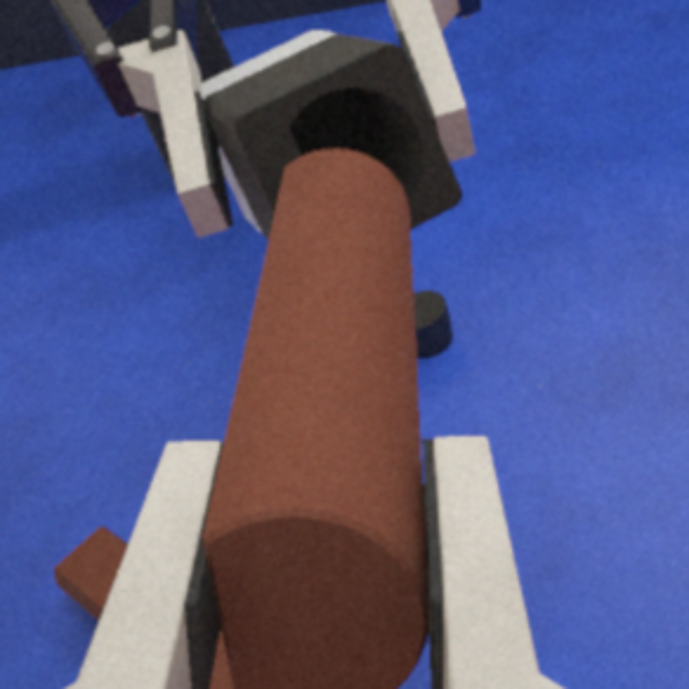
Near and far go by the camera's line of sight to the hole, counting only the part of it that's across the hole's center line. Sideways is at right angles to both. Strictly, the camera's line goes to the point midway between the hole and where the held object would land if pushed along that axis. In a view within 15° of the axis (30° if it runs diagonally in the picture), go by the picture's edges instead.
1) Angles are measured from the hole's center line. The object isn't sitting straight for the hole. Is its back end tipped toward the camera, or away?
Toward
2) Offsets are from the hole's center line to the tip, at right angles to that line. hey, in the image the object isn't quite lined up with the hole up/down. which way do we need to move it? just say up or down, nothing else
up
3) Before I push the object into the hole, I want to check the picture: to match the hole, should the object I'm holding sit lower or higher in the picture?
higher
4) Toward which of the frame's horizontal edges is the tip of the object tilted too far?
Toward the top edge
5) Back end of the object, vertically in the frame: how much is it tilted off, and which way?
19°, down
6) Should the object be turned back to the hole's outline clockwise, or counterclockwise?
counterclockwise
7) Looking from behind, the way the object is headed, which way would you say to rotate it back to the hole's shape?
Counterclockwise.
